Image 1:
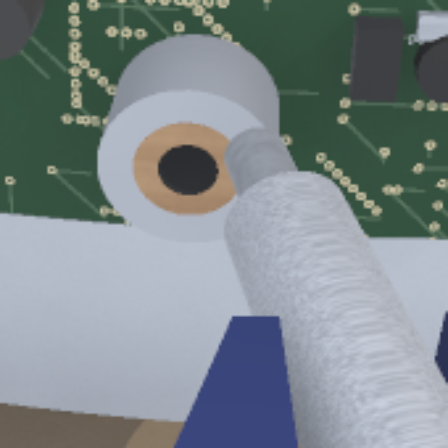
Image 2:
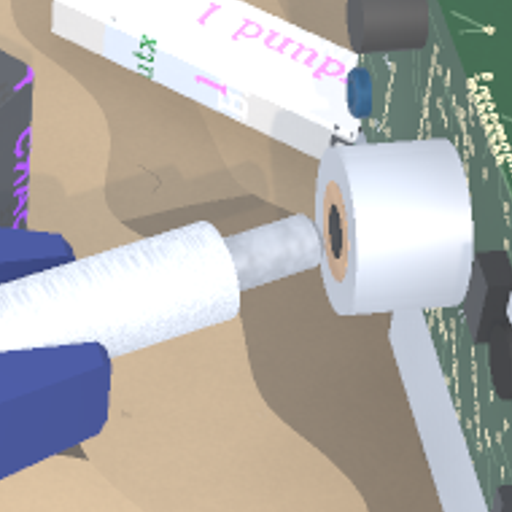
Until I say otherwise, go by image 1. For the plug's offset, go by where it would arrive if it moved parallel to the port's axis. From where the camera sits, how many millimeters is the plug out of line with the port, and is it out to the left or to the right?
5.7 mm, to the right

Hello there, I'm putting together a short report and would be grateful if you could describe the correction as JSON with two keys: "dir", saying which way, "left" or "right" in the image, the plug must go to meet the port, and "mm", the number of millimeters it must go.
{"dir": "left", "mm": 5.7}

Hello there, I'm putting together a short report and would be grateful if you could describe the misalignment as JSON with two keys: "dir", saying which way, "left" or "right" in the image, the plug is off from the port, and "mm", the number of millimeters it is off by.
{"dir": "right", "mm": 5.7}

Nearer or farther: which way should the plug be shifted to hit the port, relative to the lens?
Farther

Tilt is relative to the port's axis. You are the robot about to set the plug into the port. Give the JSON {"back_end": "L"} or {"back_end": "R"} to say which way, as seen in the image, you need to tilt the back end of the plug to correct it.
{"back_end": "L"}

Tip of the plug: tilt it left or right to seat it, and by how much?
Right by 16°
